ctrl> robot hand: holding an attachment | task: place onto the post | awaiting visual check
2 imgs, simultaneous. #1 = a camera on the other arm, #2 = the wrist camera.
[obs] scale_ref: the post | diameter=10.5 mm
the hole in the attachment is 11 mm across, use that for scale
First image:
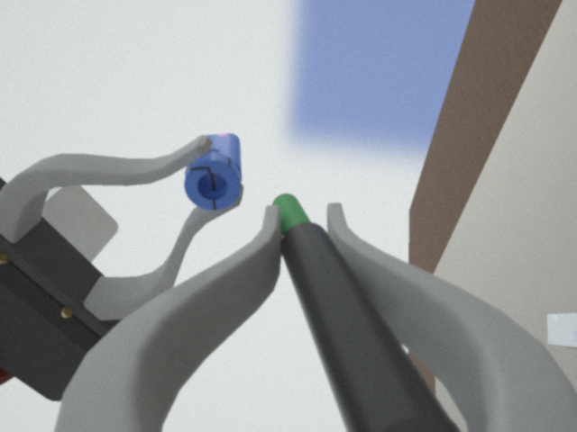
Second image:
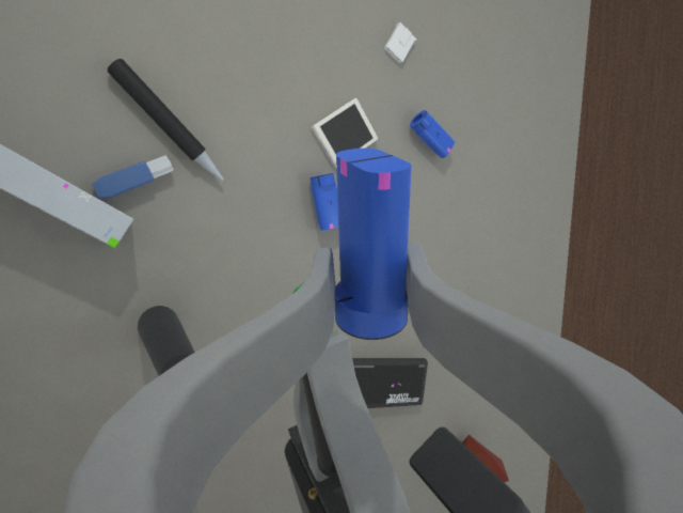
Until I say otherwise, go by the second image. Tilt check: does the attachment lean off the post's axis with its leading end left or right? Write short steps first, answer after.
Leading end at (371,317)
30 mm back along its center line: (371,219)
If it were straight, that would be at (365,225)
The difference has a component of 7.4 px right
At about 4.05 px/mm, that's 7.4 / 4.05 = 1.8 mm
Its back end leans asin(1.8 / 30) = 3° that way, so its leading end points left
Answer: Left

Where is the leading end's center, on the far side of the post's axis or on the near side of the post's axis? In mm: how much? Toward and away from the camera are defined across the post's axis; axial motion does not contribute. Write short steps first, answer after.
The second image: leading end at (371,317), post at (307,288)
The first image: leading end at (212,186), post at (284,204)
Let g be the gap along the axis, d the offset away from the second image's camera, and s the offset to the right in the second image
s ≈ 18.0 mm
In the second image it looks -10.9 mm out along the axis: 0.79 g + 0.62 d - 0.05 s = -10.9
In the first image it looks -20.6 mm across the axis (right is positive): 1.0 d = -20.6
Solving: g = 3.5 mm, d = -20.6 mm
Answer: Near side, 20.6 mm

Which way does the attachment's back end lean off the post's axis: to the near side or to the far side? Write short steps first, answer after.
Leading end at (371,317)
30 mm back along its center line: (371,219)
If it were straight, that would be at (365,225)
The difference has a component of 6.7 px to the far side
At about 2.09 px/mm, that's 6.7 / 2.09 = 3.2 mm
Its back end leans asin(3.2 / 30) = 6° that way, so its leading end points to the near side
Answer: Far side

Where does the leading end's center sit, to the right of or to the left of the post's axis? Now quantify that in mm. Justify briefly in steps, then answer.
Leading end at (371,317), post at (307,288)
Gap along the axis ≈ 3.3 mm
Pushed straight on, it lands at (371,326)
Its miss has a component of 59.2 px right
Scale that way ≈ 3.28 px/mm
Offset = 59.2 / 3.28 = 18.0 mm
Answer: Right, 18.0 mm
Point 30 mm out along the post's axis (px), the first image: (272,179)
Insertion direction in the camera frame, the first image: [0.19, 0.38, -0.90]
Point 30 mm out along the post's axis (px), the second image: (294,206)
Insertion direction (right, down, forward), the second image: [0.08, 0.83, 0.55]
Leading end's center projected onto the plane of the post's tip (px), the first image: (212,189)
